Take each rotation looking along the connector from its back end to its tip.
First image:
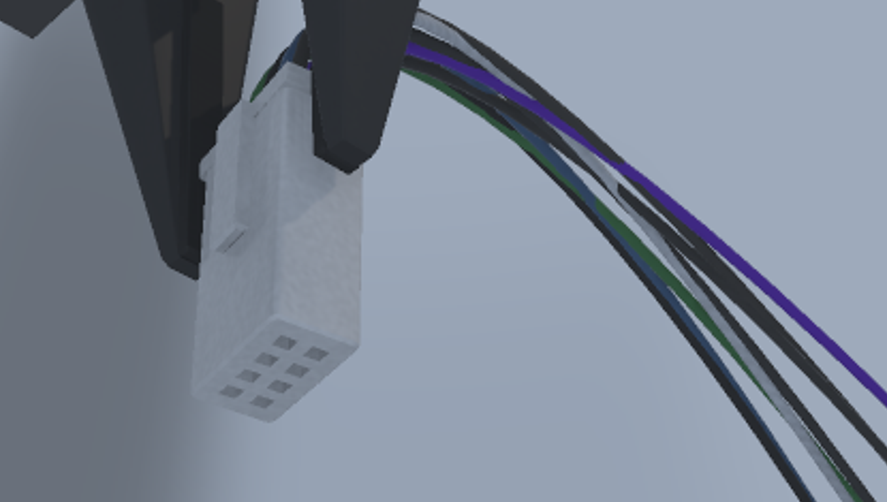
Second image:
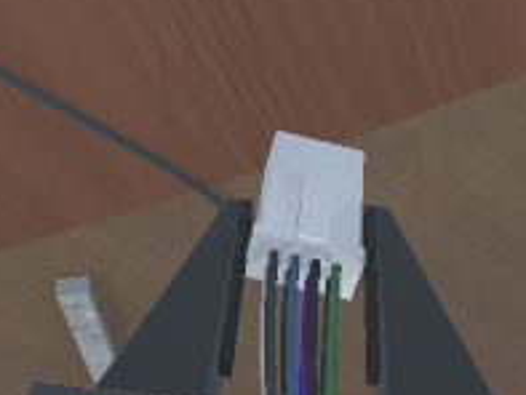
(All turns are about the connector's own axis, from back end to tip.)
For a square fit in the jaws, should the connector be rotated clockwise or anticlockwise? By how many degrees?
Anticlockwise, 12°
